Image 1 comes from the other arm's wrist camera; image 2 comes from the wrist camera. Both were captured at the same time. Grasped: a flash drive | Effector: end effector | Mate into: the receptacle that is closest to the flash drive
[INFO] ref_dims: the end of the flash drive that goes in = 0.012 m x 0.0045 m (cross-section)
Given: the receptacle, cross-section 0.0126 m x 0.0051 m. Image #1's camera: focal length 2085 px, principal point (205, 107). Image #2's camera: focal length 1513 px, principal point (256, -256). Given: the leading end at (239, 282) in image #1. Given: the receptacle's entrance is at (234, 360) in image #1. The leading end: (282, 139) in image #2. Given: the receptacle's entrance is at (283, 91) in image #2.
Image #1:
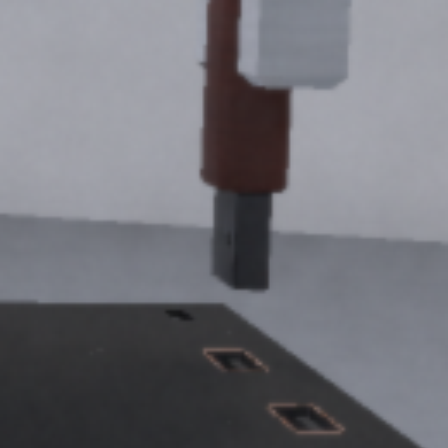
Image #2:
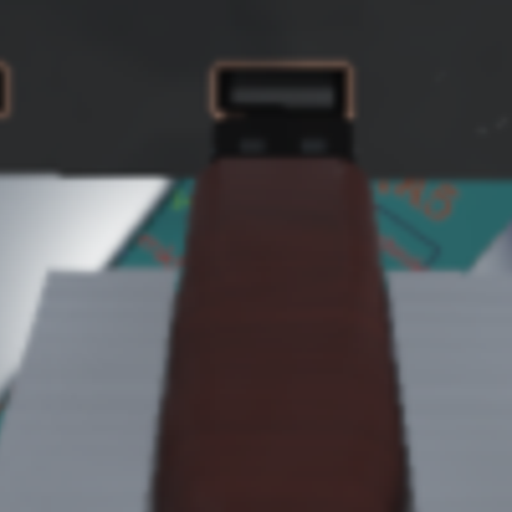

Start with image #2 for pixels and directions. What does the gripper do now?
It's lined up and straight, so guide it straight in.
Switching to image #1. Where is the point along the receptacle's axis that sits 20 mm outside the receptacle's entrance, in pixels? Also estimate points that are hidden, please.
(241, 200)
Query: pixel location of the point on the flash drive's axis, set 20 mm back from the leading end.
(246, 122)
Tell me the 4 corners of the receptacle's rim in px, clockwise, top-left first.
(203, 351), (242, 351), (267, 370), (226, 370)
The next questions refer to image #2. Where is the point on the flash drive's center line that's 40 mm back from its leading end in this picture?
(280, 432)
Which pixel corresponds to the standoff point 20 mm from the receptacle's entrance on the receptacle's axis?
(282, 194)
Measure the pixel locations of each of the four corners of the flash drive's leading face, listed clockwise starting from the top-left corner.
(214, 115), (351, 116), (351, 164), (214, 163)
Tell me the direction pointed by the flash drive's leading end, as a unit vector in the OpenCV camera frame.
[0.02, -0.19, 0.98]
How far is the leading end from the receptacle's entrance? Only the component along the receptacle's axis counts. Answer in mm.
9.8 mm
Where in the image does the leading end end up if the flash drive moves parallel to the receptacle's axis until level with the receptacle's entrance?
(283, 93)
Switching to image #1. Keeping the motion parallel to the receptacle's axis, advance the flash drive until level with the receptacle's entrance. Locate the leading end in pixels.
(235, 360)
